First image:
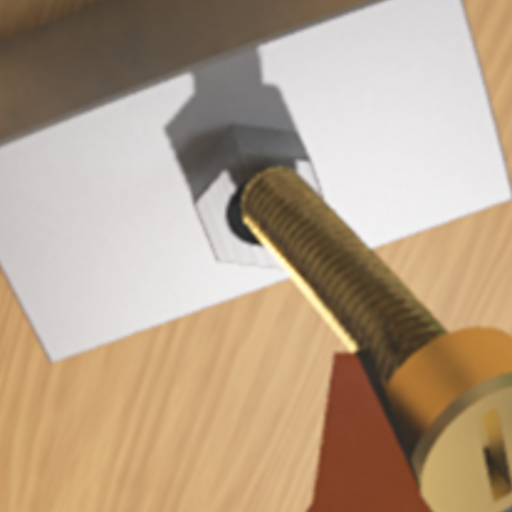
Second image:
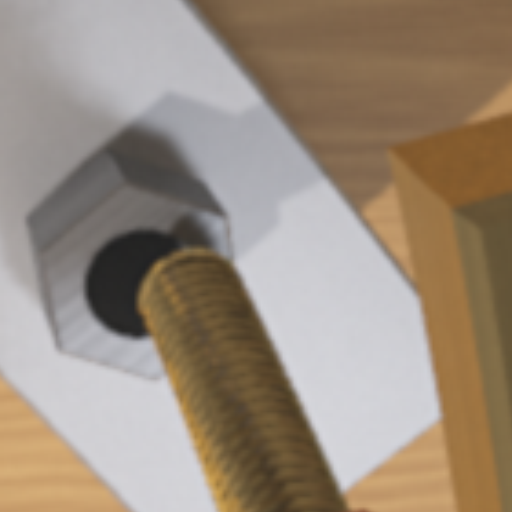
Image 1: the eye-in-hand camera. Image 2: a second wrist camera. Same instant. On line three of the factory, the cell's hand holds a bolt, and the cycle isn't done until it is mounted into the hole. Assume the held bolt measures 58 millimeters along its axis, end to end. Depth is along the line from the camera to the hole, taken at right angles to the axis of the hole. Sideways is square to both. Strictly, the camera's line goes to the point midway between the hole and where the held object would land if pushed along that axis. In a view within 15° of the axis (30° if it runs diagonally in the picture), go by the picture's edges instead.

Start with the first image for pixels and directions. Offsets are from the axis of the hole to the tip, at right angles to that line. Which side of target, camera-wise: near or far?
Near.
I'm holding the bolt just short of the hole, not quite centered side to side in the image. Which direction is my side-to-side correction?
Leftward.
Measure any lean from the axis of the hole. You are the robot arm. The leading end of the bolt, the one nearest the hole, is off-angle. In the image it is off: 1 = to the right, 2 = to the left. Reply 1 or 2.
2
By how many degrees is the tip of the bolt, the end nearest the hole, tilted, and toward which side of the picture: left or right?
13.3° to the left
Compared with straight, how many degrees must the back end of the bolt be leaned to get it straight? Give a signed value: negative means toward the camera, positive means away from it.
-5.8°
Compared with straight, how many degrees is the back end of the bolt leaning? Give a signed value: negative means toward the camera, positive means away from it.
+5.8°
